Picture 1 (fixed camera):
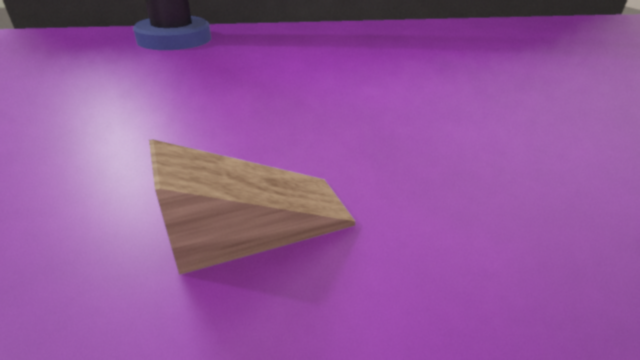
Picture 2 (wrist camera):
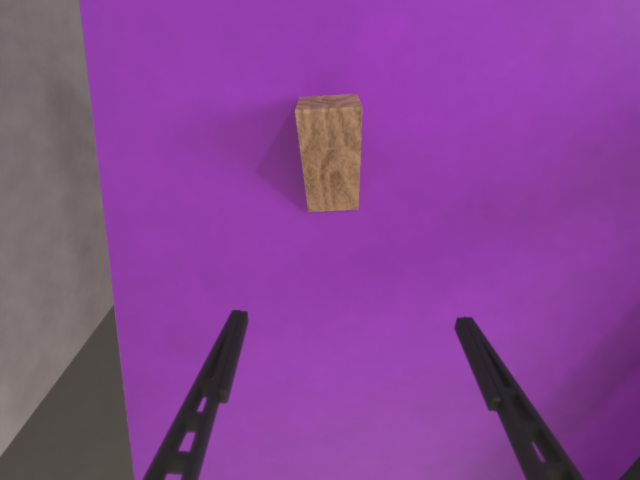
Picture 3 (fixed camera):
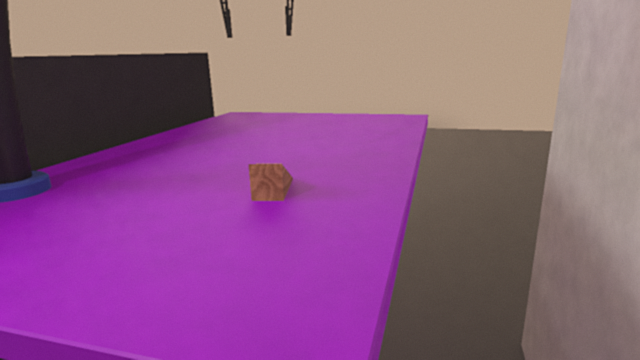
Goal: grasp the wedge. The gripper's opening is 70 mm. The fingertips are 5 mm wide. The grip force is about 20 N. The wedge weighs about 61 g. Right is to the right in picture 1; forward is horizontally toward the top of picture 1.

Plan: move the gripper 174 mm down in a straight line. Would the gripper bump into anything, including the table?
No.
